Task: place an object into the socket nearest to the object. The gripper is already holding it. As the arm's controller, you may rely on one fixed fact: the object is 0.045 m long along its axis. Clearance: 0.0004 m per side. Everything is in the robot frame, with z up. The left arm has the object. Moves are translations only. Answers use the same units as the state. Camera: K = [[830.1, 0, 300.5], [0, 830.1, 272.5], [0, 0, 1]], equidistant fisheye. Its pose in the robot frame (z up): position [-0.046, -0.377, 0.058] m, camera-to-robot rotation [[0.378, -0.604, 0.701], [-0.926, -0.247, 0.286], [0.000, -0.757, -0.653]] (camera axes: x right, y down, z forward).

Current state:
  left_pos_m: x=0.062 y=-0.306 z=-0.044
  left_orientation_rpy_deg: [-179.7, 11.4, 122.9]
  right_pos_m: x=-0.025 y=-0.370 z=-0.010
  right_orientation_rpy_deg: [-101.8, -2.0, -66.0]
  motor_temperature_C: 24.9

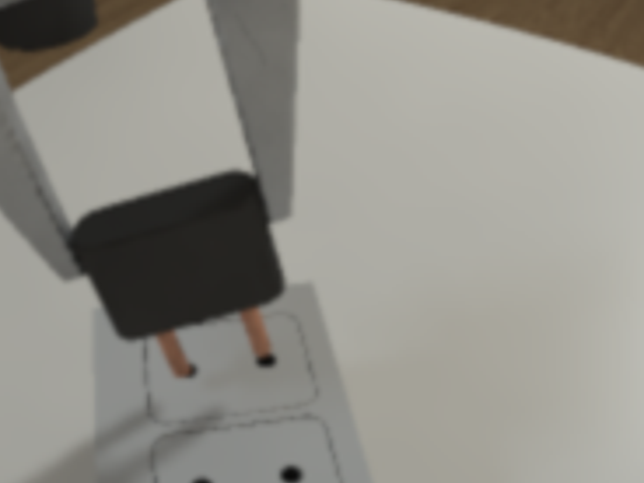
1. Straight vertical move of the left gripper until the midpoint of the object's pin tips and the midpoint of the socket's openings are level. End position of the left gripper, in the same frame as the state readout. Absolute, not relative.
x=0.062 y=-0.306 z=-0.052
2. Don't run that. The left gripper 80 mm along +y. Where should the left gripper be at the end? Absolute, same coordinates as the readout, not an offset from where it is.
x=0.062 y=-0.226 z=-0.044
